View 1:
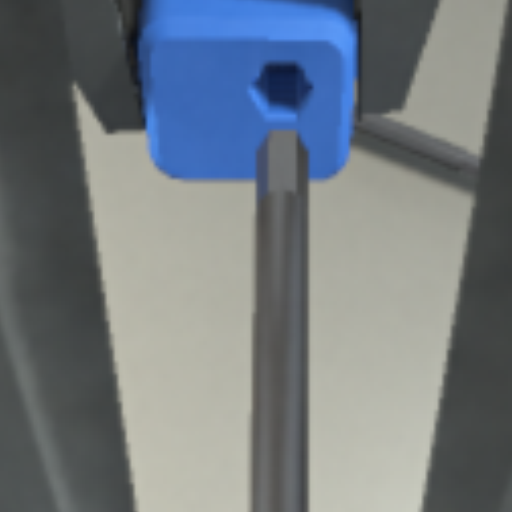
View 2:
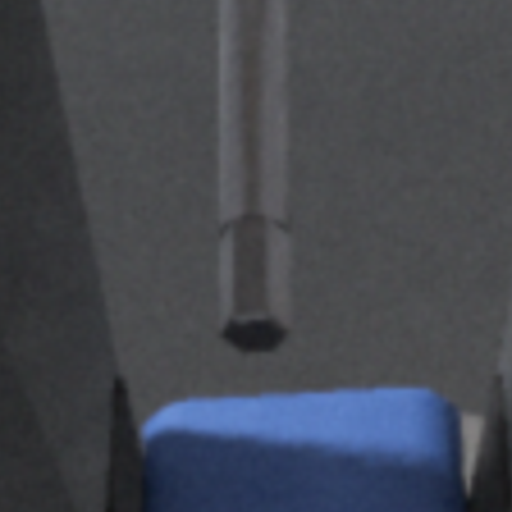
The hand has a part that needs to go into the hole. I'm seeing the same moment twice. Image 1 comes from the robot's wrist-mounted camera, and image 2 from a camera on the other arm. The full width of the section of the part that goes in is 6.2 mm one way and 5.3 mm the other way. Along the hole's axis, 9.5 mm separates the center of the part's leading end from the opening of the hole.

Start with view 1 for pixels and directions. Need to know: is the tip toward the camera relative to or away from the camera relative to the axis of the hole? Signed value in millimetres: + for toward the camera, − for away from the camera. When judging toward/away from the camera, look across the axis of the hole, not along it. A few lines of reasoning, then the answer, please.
View 1: tip at [282, 149], hole at [281, 91]
View 2: tip at [254, 336], hole at [257, 434]
Let g be the gap along the axis, d the offset away from view 1's camera, and s the offset to the right in view 1
s ≈ 0.2 mm
In view 1 it looks 5.6 mm out along the axis: 0.58 g + 0.81 d = 5.6
In view 2 it looks 8.2 mm out along the axis: 0.87 g - 0.49 d - 0.07 s = 8.2
Solving: g = 9.5 mm, d = 0.1 mm
Final answer: -0.1
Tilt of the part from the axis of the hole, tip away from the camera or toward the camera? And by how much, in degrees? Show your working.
Tip at [282, 149]
30 mm back along its center line: [280, 352]
If it were straight, that would be at [280, 351]
The difference has a component of 1.1 px away from the camera
At about 7.15 px/mm, that's 1.1 / 7.15 = 0.2 mm
Its back end leans asin(0.2 / 30) = 0° that way
Final answer: 0 degrees
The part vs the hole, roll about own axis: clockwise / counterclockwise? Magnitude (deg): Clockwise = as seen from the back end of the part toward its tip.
0 degrees
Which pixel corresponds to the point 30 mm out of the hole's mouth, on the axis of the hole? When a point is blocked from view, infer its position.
[279, 283]
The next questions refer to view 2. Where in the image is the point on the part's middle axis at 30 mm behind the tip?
[253, 55]
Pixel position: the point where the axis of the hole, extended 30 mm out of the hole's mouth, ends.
[255, 138]
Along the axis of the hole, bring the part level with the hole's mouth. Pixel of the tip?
[255, 435]
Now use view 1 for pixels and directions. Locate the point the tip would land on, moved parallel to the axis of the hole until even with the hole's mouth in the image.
[283, 92]
